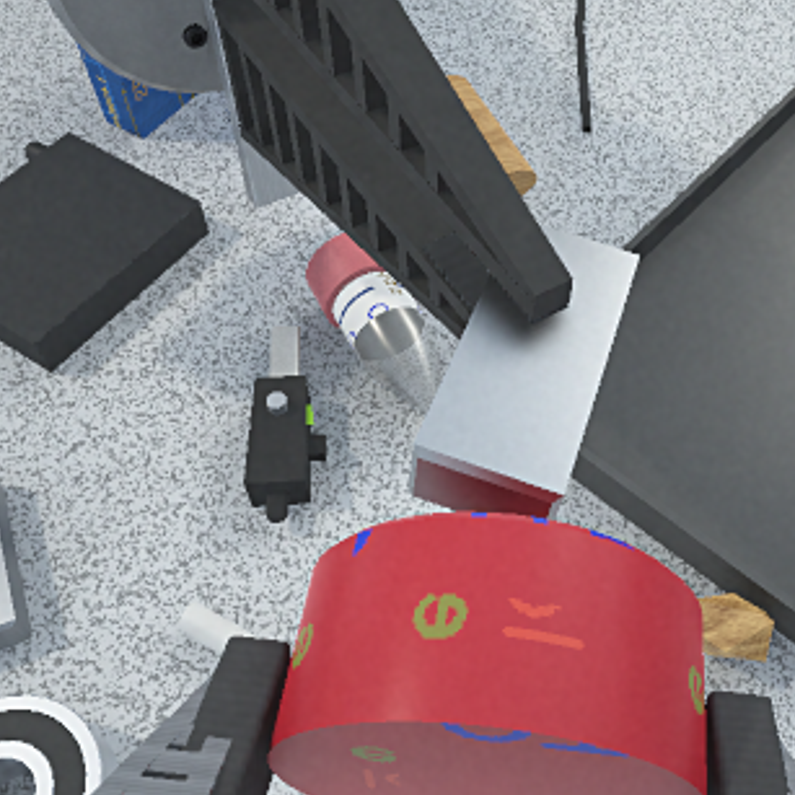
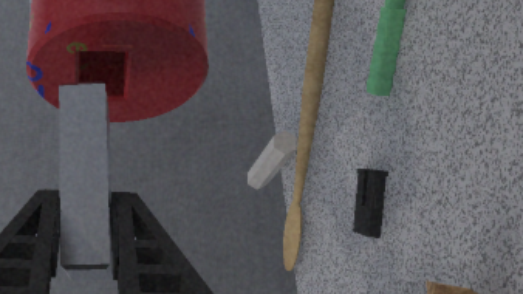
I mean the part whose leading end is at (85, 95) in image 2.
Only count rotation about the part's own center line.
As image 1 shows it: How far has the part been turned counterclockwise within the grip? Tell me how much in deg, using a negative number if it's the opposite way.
-5

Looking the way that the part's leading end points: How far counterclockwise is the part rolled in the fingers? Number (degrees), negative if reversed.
5

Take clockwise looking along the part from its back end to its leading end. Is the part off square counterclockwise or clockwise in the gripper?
counterclockwise

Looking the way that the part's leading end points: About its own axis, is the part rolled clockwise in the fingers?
no

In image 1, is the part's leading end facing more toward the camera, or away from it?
toward

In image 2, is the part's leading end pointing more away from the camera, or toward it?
away
